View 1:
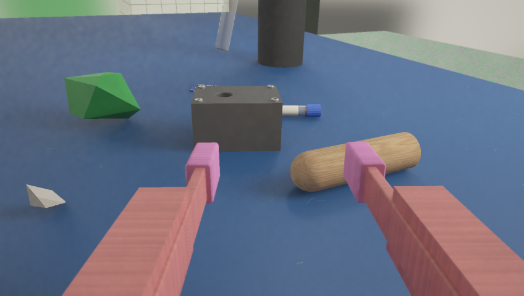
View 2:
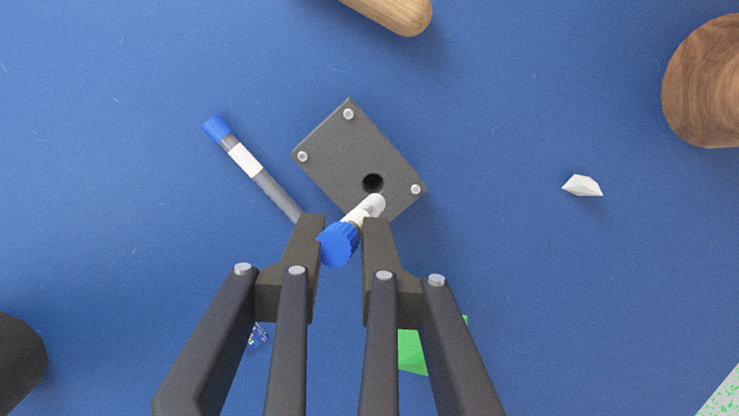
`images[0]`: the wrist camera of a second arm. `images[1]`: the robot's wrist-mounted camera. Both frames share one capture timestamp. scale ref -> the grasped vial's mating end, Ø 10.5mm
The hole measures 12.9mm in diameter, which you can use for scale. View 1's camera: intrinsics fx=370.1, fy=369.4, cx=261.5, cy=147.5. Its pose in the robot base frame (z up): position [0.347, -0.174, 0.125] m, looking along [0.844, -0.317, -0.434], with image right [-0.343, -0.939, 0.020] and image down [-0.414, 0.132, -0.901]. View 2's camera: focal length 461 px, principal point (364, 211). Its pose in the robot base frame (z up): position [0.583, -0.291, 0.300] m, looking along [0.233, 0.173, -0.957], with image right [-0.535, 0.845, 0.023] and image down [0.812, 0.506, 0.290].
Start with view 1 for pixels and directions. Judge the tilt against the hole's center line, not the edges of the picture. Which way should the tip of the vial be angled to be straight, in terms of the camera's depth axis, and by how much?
Away from the camera, 5°

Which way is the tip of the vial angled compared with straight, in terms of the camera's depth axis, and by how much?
Toward the camera, 5°

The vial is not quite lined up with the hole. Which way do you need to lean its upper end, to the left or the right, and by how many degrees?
To the left, 12°
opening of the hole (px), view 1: (223, 94)
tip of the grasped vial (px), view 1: (221, 49)
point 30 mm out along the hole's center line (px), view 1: (222, 57)
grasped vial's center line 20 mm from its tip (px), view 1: (226, 22)
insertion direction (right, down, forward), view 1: [-0.02, 0.90, 0.43]
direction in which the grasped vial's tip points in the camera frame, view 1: [-0.22, 0.92, 0.32]
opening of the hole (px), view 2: (373, 184)
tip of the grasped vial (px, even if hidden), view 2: (375, 203)
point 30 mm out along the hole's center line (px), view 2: (375, 197)
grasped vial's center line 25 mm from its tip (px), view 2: (366, 212)
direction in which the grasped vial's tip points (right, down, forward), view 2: [0.19, -0.19, 0.96]
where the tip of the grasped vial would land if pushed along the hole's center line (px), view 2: (373, 186)
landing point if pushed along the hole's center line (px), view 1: (222, 94)
